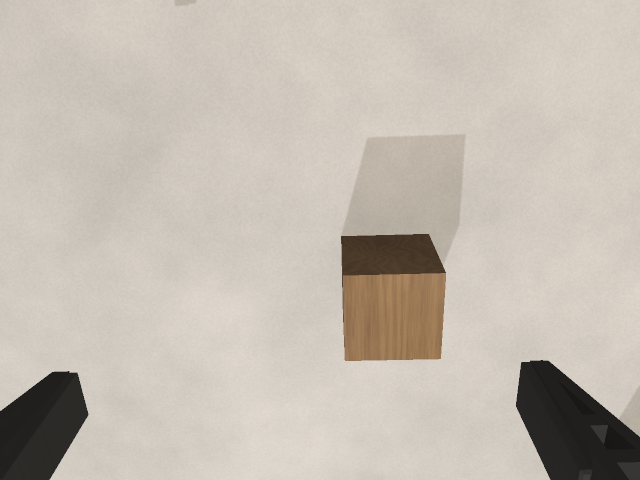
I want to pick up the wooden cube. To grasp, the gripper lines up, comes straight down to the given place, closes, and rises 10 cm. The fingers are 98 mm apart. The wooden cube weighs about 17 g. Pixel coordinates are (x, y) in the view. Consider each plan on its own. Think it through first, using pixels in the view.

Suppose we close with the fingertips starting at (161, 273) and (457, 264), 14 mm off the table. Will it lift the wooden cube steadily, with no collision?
Way in: clear.
The fingers overlap it by 17 mm from their tips.
Width at the pads: 31 mm
Once gripped, the pads press on it about 5° from head-on.
Weight: about 17 g
Center of mass: (388, 294), 12 mm horizontally from the middle of where it's gripped
The pads can hold that.
Answer: Yes.

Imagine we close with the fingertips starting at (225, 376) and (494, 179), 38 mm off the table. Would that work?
Way in: clear.
Between the pads: nothing. They close 7 mm short of it.
Answer: No.
